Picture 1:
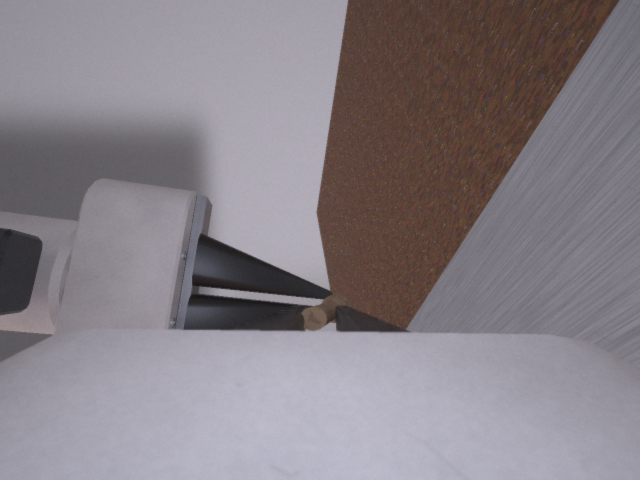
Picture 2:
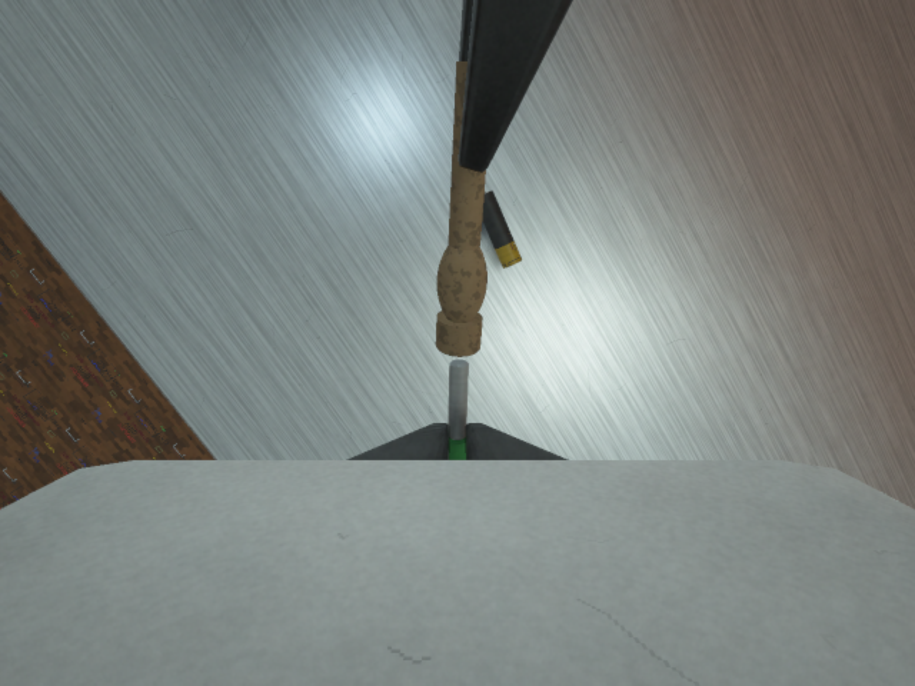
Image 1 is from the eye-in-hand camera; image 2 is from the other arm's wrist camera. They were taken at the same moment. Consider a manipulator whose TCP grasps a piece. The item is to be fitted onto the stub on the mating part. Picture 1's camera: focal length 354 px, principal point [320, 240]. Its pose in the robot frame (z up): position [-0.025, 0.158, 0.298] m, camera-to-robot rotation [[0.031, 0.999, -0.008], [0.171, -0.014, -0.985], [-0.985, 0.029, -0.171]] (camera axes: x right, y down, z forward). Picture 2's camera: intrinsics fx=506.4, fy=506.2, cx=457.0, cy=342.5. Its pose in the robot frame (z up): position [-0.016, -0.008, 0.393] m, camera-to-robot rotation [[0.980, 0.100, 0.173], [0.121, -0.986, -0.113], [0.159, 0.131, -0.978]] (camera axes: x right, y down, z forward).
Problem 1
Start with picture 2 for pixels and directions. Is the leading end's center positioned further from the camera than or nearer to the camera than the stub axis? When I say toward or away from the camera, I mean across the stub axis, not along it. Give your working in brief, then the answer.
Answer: Leading end at [458, 346], stub at [459, 361]
Gap along the axis ≈ 3.9 mm
Pushed straight on, it lands at [457, 359]
Its miss has a component of 1.7 px further from the camera
Scale that way ≈ 1.14 px/mm
Offset = 1.7 / 1.14 = 1.5 mm
Answer: Further

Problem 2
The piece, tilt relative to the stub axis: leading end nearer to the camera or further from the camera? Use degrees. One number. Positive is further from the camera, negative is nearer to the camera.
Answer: 11

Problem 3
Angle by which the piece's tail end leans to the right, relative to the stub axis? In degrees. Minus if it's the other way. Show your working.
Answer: Leading end at [458, 346]
30 mm back along its center line: [464, 239]
If it were straight, that would be at [461, 235]
The difference has a component of 3.5 px to the right
At about 3.97 px/mm, that's 3.5 / 3.97 = 0.9 mm
Its tail end leans asin(0.9 / 30) = 2° that way, so its leading end points to the left
Answer: 2
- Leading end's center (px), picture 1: [339, 306]
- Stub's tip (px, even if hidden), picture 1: [336, 306]
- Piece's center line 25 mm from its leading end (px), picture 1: [332, 309]
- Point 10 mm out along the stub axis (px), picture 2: [460, 326]
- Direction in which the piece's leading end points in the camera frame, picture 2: [-0.05, 0.88, 0.46]
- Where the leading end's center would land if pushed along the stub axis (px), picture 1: [338, 305]
